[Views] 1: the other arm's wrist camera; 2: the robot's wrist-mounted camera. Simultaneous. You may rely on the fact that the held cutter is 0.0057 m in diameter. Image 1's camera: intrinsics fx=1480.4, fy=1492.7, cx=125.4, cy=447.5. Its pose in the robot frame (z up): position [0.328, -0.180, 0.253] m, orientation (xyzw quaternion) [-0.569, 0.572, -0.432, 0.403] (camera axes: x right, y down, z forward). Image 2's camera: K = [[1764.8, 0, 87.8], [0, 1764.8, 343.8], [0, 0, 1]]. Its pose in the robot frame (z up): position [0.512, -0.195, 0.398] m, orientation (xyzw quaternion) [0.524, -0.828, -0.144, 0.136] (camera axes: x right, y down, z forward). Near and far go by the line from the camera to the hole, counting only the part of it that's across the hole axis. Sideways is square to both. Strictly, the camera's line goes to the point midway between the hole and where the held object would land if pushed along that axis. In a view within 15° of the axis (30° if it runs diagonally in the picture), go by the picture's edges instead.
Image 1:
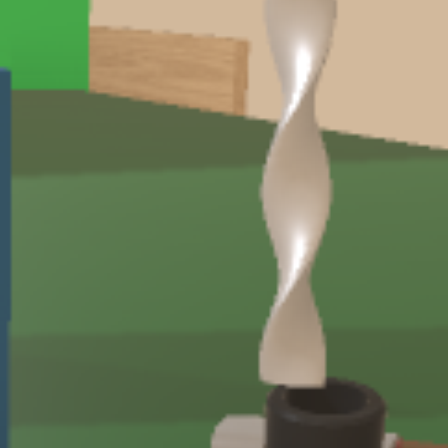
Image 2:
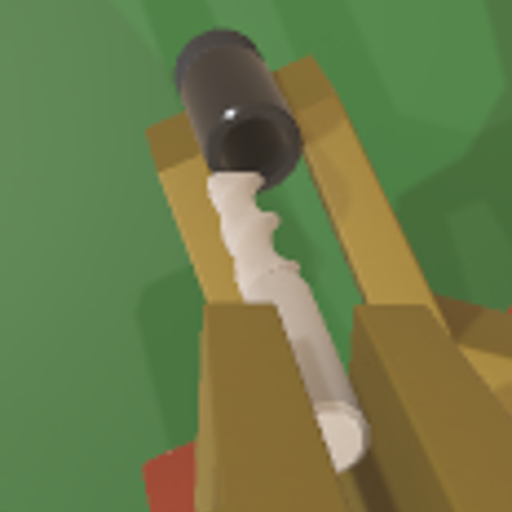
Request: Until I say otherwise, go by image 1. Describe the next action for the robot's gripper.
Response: Tilt the held cutter's tail end 10 deg toward the viewer, pivoting on its leading end. Move the held cutter 3.0 mm to the right and 2.0 mm away from the viewer. Then guide it straight in.
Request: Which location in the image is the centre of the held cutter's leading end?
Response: (292, 382)
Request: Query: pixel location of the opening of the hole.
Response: (326, 397)
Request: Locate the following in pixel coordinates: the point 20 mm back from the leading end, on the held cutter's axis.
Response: (297, 142)
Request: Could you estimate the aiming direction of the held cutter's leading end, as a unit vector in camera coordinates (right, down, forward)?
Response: [0.01, 0.97, 0.26]
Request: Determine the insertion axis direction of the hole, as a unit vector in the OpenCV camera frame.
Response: [-0.01, 0.91, 0.42]
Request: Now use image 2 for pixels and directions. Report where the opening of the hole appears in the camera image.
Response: (254, 150)
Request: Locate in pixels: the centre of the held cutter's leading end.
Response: (234, 182)
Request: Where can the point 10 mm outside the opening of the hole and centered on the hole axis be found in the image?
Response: (272, 189)
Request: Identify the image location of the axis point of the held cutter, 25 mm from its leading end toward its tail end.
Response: (261, 256)
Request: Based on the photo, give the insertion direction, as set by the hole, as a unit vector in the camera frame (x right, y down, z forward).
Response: [-0.10, -0.49, 0.86]
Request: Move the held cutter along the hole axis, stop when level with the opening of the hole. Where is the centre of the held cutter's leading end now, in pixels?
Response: (231, 174)
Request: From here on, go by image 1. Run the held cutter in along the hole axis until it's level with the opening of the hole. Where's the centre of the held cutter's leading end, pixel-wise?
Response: (290, 405)
